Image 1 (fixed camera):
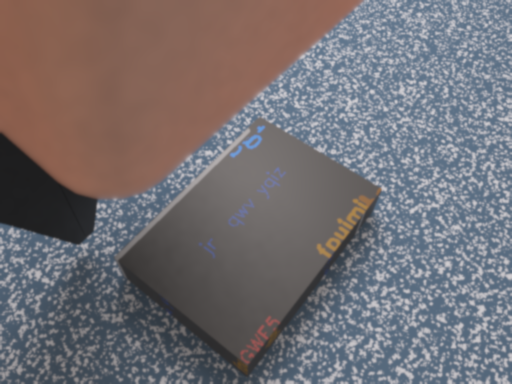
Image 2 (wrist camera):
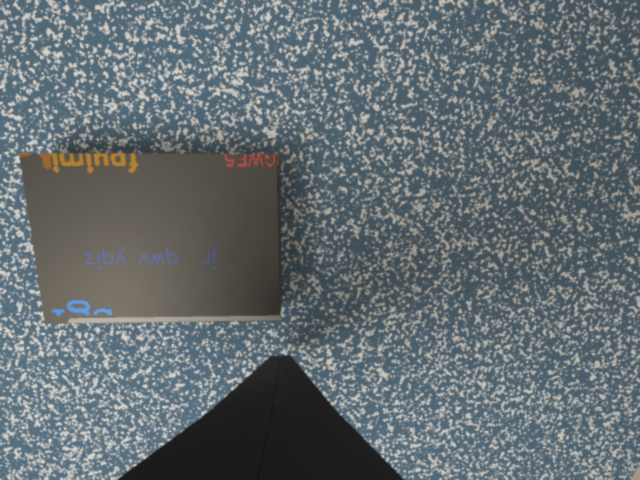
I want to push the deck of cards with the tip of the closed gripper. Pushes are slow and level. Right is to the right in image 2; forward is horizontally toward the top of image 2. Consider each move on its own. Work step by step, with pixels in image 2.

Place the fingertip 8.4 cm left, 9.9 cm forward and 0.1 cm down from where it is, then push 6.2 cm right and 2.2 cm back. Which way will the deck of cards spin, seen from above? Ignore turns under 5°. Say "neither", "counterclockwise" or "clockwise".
Center of mass: [165, 237]
Path: [30, 99] to [217, 164]
Looking along the push, its line passes 3.1 cm left of the center of mass.
Pushing on the left turns it clockwise.
Answer: clockwise

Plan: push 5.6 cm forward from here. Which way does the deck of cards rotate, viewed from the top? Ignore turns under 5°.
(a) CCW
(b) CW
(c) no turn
Center of mass: [165, 237]
Path: [281, 361] to [278, 223]
Looking along the push, its line passes 4.2 cm right of the center of mass.
Pushing on the right turns it counterclockwise.
Answer: a
